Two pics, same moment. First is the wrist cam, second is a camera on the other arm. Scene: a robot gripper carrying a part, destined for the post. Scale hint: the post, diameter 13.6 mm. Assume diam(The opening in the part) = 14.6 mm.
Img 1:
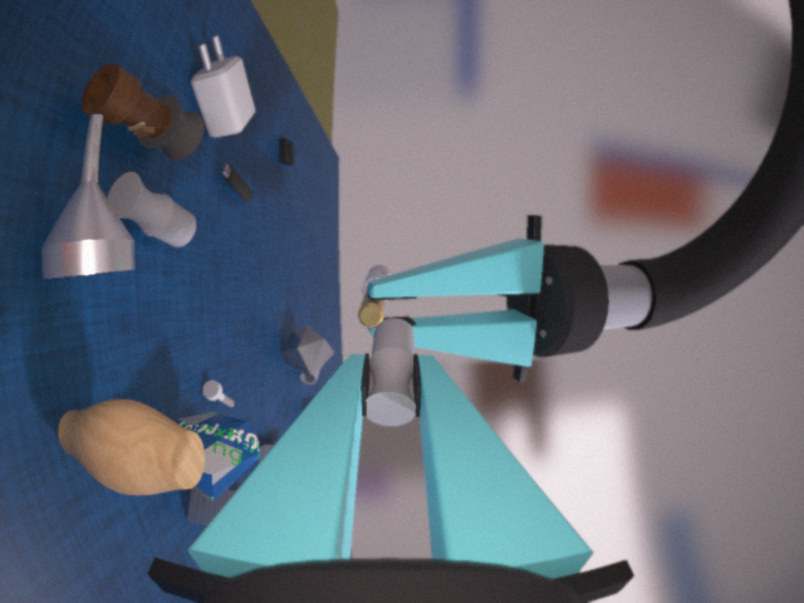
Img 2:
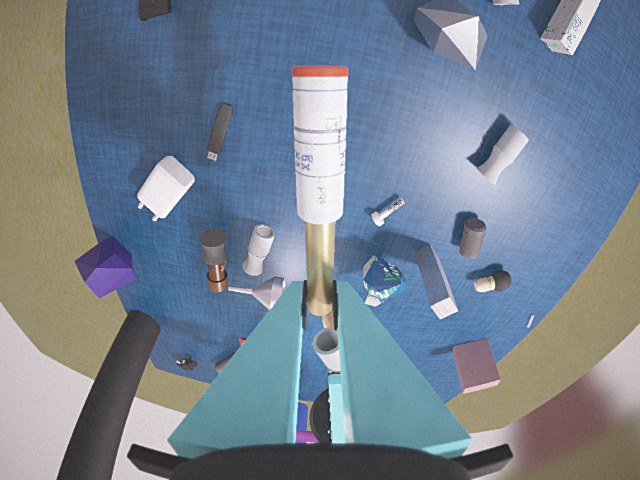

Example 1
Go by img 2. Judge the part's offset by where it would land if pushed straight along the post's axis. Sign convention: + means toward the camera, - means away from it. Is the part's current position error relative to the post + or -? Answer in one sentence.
The error is +.

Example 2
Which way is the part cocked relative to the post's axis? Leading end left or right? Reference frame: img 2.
Left

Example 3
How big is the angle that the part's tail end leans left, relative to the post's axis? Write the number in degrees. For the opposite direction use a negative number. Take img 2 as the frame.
-20

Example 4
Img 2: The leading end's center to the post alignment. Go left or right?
Left

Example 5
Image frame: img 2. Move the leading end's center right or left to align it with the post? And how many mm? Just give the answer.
Left, 5 mm
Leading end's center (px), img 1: (394, 333)
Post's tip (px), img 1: (370, 316)
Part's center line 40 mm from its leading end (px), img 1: (390, 395)
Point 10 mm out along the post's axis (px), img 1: (369, 321)
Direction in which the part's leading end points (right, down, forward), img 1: [0.02, -0.55, 0.84]
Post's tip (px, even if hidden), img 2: (319, 308)
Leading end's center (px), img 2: (328, 340)
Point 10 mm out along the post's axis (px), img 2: (319, 319)
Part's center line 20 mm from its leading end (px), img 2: (338, 355)
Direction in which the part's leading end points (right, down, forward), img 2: [-0.34, -0.74, -0.58]
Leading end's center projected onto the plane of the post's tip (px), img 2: (328, 325)
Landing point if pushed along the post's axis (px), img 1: (394, 325)

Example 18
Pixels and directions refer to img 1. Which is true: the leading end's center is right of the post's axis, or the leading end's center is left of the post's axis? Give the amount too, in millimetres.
Right, 13 mm

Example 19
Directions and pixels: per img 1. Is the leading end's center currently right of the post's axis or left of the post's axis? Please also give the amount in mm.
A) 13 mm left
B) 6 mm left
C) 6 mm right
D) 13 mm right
D
